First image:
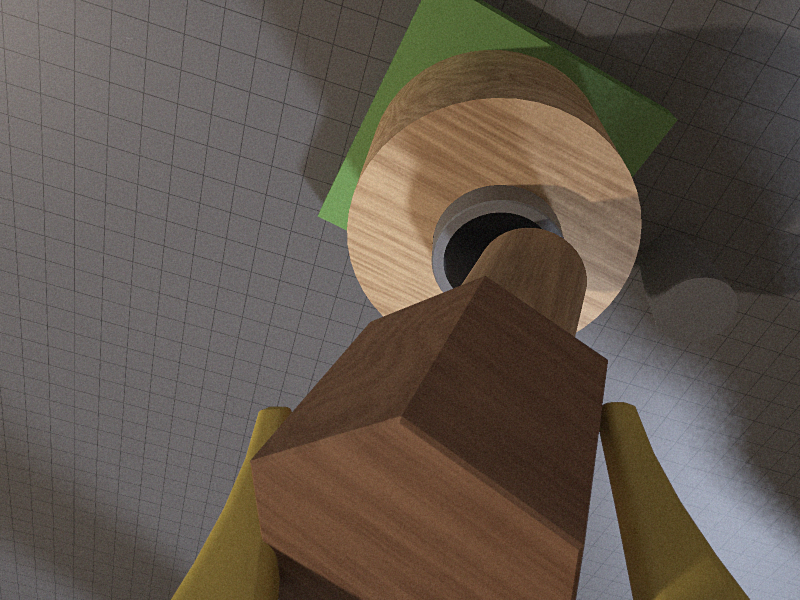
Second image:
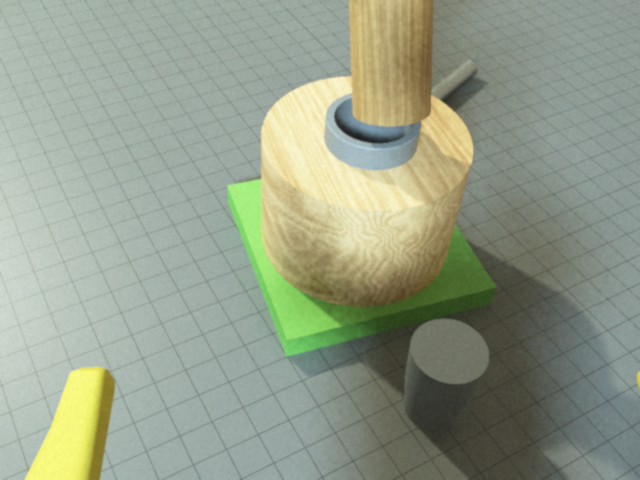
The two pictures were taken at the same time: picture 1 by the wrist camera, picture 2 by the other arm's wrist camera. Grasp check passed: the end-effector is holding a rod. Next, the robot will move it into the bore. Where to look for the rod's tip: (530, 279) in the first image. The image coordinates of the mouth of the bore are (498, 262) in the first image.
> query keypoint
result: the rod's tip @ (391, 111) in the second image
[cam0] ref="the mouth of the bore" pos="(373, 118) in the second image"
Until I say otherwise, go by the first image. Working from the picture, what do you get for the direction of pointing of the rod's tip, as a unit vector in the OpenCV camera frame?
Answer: [0.34, -0.41, 0.84]
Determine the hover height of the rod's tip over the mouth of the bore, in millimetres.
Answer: 7
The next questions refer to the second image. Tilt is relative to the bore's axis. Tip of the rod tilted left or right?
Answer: Right
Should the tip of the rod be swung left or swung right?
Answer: It should be swung left.
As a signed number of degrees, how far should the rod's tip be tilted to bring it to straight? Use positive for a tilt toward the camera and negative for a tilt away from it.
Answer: -14.8°
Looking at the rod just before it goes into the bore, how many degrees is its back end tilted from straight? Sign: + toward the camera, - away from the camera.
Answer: -14.8°
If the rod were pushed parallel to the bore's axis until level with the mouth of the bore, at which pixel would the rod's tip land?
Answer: (388, 128)
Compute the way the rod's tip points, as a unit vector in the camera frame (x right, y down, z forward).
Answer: [0.05, 0.86, 0.51]
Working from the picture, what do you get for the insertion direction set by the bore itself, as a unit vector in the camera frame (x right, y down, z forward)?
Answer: [-0.06, 0.69, 0.72]
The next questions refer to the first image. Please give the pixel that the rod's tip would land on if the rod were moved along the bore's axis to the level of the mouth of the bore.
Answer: (527, 264)
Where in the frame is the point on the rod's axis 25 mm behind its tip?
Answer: (509, 327)
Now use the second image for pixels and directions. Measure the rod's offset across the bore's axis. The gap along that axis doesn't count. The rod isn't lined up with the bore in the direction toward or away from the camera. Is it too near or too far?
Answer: Too near
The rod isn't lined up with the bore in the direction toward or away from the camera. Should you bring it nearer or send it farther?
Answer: Farther
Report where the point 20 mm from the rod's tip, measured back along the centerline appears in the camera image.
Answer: (391, 52)
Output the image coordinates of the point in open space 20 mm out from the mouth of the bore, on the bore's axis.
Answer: (380, 68)
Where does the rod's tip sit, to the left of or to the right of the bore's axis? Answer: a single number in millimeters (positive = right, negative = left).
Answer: +6
